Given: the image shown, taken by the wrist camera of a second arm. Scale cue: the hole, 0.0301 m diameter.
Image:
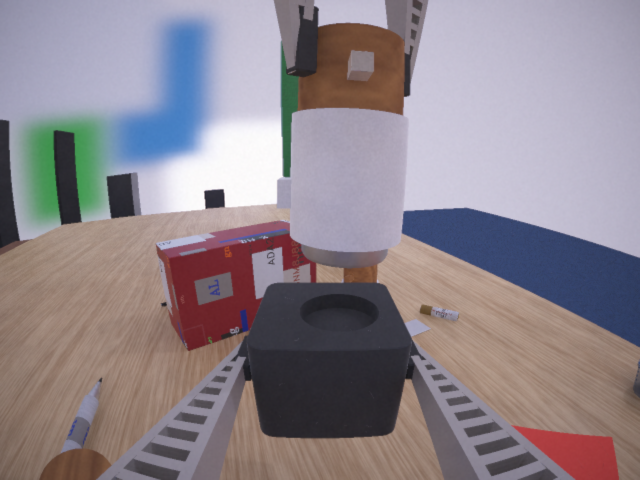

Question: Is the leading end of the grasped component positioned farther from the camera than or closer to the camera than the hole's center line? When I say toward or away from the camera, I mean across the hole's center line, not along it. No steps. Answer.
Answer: Closer
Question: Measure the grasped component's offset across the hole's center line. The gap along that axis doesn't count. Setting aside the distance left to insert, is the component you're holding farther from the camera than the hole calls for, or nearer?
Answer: Nearer
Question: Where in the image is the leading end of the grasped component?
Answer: x=344, y=253
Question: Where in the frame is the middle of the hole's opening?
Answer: x=339, y=310
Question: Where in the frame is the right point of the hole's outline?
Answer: x=378, y=311
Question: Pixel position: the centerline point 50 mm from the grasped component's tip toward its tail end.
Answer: x=350, y=105
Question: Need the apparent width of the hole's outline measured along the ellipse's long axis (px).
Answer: 79 px
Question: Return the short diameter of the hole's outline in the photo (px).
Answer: 38 px
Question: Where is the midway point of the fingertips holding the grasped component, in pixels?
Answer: x=355, y=84
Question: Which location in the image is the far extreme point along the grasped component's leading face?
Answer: x=344, y=241
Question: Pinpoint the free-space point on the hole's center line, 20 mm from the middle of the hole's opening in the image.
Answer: x=340, y=260
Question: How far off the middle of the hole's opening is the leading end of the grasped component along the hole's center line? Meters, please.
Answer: 0.0233 m
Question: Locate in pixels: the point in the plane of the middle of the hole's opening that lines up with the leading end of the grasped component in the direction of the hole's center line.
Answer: x=342, y=312
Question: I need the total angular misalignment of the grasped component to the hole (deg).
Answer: 2 degrees
